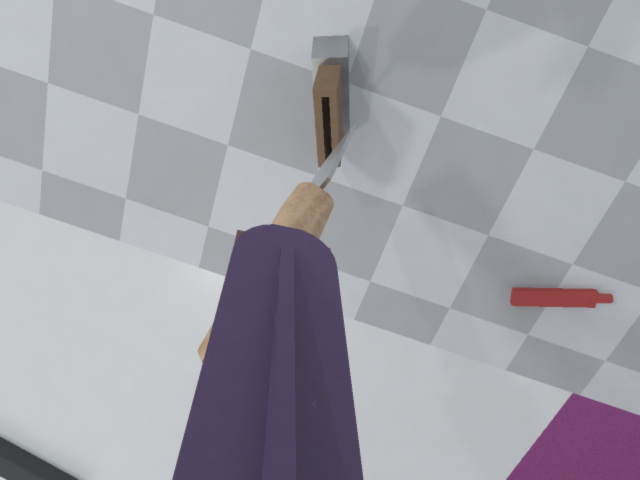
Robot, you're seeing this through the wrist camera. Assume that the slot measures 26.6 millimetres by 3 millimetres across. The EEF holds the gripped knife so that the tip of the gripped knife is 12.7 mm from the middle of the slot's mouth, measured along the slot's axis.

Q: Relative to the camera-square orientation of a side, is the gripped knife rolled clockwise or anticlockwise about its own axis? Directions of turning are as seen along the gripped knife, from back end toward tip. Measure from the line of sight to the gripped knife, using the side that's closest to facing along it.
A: clockwise
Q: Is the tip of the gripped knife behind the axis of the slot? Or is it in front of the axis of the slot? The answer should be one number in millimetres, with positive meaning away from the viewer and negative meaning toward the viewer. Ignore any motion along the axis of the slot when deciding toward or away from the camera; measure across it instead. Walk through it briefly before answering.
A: Tip at (338, 145), slot at (327, 130)
Gap along the axis ≈ 12.7 mm
Pushed straight in, it lands at (340, 130)
Its miss has a component of 2.0 px toward the viewer
Scale that way ≈ 2.4 px/mm
Offset = 2.0 / 2.4 = 0.8 mm
Final answer: -0.8
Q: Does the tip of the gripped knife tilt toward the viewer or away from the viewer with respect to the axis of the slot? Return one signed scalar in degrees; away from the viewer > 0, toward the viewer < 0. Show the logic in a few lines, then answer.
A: If it were straight, the gripped knife would be seen about 27° from end-on
It's seen about 31° from end-on
Its back end leans 31 - 27 = 4° away from the viewer, so its tip points toward the viewer
Final answer: -4
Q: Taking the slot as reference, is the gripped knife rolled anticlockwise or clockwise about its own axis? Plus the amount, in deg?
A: clockwise, 36°
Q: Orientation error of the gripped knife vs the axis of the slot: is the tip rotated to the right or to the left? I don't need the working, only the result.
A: right
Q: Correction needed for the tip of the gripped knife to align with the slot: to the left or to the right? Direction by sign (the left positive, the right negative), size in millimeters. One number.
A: +5.0
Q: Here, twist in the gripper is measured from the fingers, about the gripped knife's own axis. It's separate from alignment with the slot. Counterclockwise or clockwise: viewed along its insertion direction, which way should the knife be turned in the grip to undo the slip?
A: It should be turned counterclockwise in the grip.
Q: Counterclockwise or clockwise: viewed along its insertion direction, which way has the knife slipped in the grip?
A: It has slipped clockwise in the grip.
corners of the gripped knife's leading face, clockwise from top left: (353, 124), (355, 125), (324, 164), (322, 163)
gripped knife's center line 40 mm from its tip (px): (306, 208)
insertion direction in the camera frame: [0.09, -0.62, 0.78]
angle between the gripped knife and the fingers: 17°
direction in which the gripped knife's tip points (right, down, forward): [0.27, -0.63, 0.73]
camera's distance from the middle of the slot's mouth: 18.0 cm
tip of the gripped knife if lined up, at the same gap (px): (324, 145)
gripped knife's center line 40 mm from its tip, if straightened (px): (331, 206)
